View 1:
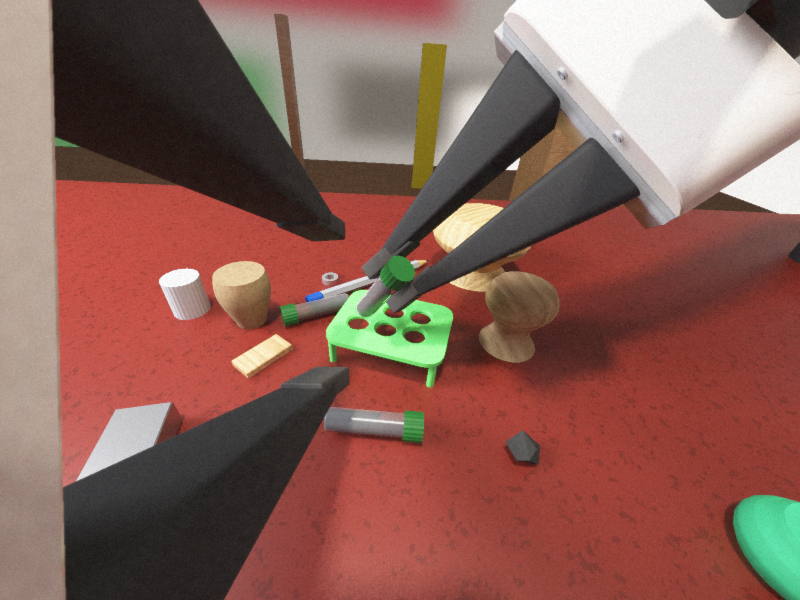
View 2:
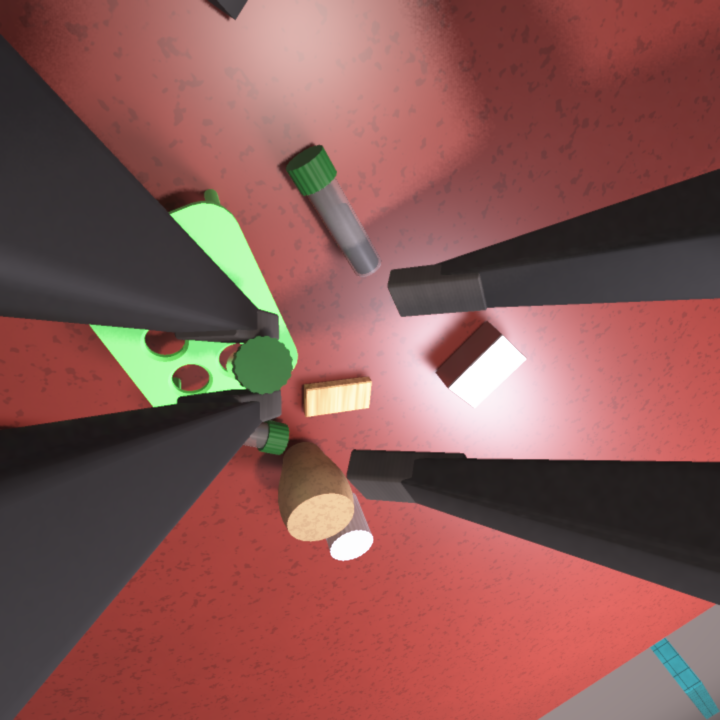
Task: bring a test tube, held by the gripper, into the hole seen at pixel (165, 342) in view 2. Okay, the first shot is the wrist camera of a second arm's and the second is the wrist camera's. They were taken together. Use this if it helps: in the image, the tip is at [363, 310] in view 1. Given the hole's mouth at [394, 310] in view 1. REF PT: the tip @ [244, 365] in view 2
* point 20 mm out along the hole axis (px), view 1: [396, 288]
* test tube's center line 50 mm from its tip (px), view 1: [398, 272]
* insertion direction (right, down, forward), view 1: [-0.06, 0.81, 0.59]
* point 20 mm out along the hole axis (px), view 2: [164, 371]
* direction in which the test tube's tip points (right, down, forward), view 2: [-0.33, 0.01, 0.94]
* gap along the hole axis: 13.9 mm
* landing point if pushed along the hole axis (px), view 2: [239, 347]
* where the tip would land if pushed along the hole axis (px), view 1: [364, 326]
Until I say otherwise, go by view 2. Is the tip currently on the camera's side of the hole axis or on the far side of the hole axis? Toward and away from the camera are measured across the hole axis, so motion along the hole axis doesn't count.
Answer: far side
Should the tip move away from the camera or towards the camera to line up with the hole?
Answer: towards
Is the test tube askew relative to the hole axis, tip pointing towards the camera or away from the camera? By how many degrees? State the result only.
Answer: away, 33.2 degrees
